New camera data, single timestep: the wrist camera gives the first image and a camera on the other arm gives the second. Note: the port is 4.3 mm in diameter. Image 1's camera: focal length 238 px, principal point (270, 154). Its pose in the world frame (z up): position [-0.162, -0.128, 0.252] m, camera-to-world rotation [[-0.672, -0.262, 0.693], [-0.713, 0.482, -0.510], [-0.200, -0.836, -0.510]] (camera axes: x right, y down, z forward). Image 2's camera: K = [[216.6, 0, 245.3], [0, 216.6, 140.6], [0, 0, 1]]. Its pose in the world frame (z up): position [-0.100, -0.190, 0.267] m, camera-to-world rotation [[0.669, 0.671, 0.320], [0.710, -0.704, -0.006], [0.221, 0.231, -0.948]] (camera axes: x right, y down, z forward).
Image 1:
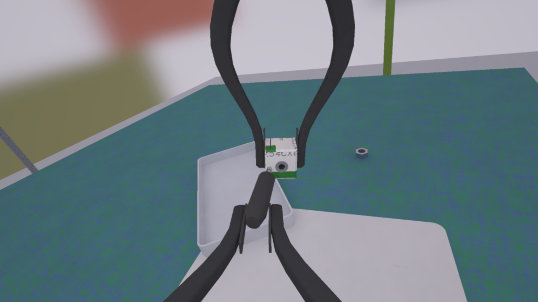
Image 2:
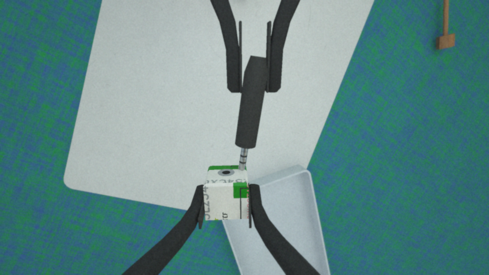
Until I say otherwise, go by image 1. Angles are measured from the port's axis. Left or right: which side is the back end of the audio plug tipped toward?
Left

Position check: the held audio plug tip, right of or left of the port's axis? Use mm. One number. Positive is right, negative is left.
-8.0

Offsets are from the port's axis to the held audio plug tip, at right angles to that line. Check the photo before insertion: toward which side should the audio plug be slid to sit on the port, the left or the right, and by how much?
The right, 8.0 mm

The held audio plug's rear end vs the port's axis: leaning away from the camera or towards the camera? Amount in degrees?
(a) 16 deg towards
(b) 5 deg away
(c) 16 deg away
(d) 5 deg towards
d

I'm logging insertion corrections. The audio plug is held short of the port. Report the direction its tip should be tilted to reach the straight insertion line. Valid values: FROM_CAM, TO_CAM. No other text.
TO_CAM
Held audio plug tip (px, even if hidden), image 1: (269, 168)
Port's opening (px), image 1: (281, 166)
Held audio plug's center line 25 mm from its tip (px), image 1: (263, 188)
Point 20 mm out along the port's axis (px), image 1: (283, 184)
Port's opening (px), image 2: (226, 172)
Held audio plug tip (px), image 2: (241, 169)
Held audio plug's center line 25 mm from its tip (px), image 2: (248, 123)
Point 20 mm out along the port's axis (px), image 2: (224, 134)
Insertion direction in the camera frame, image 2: [0.01, 0.96, 0.29]
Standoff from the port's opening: 1.3 mm
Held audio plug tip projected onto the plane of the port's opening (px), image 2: (241, 171)
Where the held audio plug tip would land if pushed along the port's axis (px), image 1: (269, 167)
